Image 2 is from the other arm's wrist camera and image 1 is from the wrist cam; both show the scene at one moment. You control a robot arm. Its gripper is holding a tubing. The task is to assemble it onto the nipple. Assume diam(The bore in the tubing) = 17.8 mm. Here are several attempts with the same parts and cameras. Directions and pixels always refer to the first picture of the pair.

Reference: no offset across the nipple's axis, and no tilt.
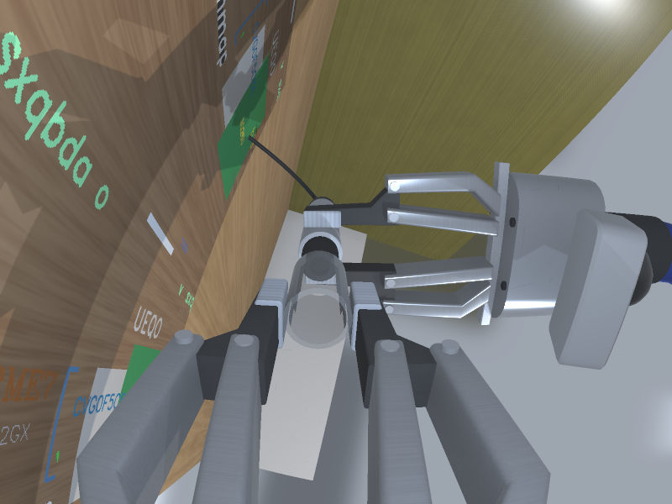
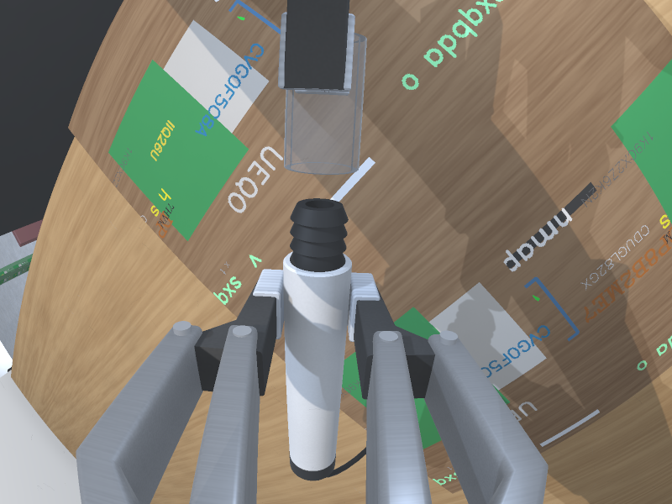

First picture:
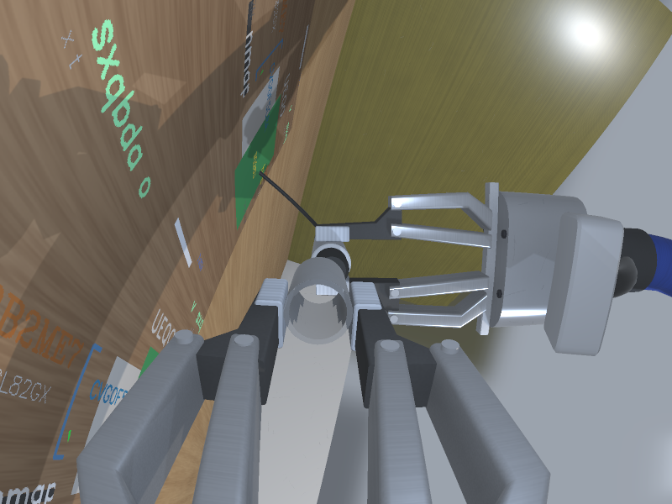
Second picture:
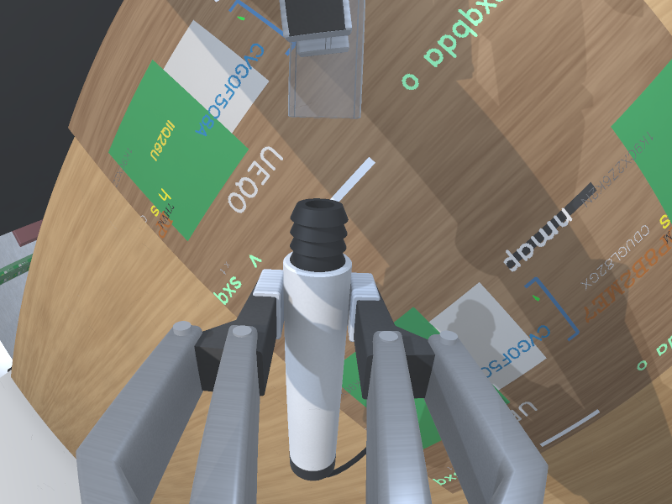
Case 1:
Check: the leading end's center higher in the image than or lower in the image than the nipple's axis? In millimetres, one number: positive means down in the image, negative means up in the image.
-0.2

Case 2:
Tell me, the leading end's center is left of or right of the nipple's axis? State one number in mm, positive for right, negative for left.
-5.8

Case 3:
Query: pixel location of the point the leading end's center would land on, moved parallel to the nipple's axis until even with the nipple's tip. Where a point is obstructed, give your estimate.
[319, 270]

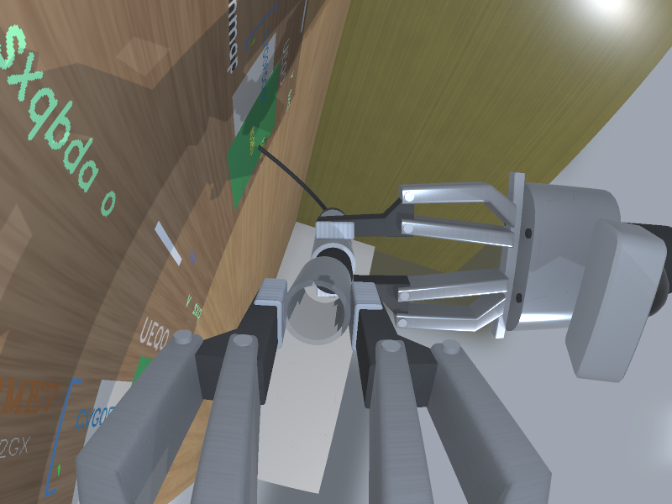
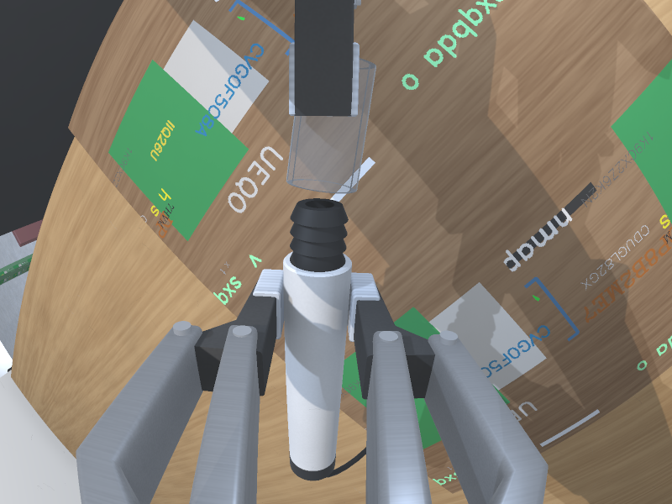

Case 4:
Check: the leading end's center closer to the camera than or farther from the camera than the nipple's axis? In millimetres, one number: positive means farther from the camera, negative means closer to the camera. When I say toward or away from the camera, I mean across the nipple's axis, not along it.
-0.2

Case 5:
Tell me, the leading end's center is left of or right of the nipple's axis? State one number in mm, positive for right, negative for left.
-3.3

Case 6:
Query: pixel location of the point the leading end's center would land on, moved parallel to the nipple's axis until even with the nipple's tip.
[325, 277]

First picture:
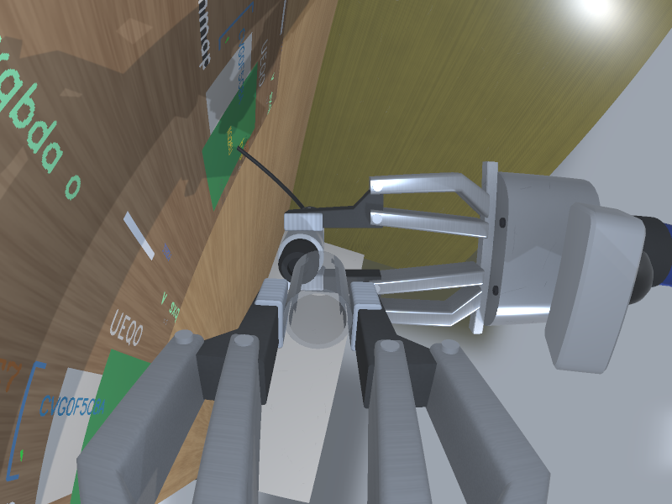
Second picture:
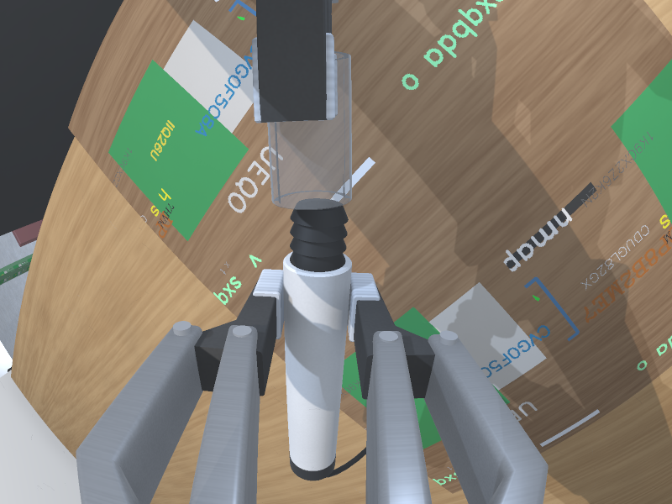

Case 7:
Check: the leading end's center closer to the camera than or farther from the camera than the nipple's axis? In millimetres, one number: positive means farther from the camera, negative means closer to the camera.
0.7

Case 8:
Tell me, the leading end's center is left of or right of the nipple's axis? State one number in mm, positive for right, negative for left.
9.1

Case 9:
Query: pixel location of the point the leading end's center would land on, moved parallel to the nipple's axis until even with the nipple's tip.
[319, 272]

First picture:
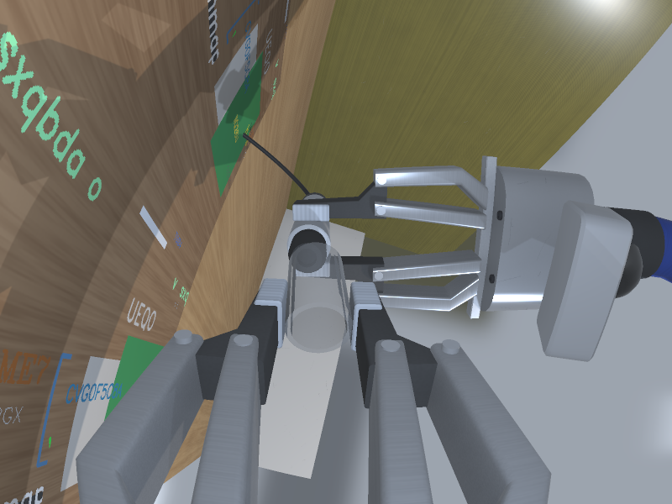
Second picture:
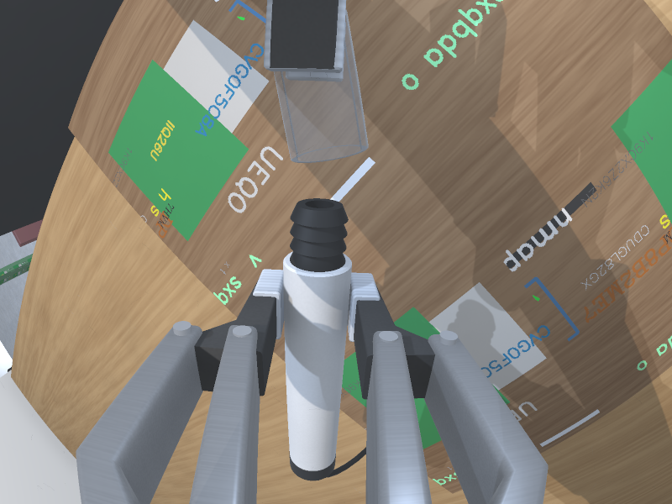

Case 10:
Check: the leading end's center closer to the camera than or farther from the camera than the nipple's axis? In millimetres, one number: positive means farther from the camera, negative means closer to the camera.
-2.6

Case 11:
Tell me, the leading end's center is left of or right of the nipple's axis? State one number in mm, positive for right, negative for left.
3.9

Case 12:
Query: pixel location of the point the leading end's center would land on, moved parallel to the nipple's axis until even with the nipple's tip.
[316, 253]

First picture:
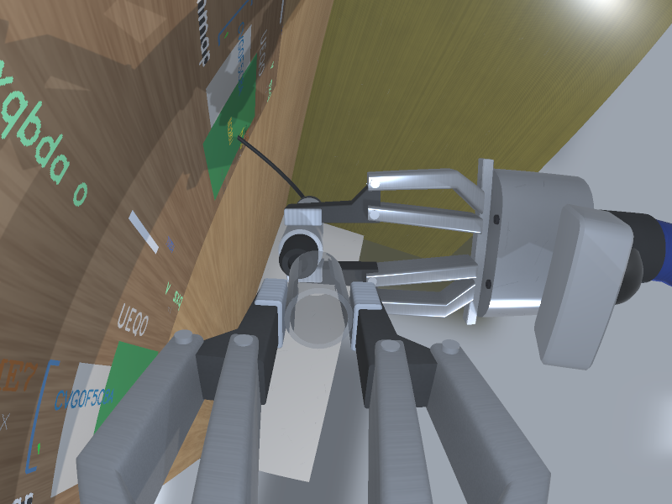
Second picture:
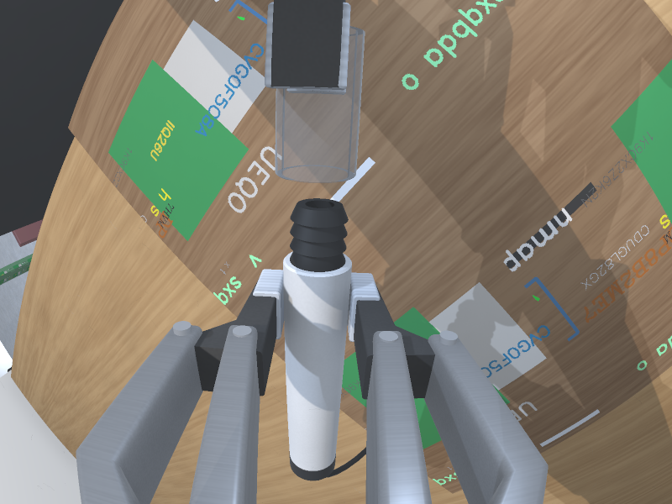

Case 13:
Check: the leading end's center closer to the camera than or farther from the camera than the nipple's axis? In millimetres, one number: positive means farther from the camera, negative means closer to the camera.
0.1

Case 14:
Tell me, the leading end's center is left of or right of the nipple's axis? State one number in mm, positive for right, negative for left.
8.2

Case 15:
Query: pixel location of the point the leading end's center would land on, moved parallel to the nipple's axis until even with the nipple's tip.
[316, 266]
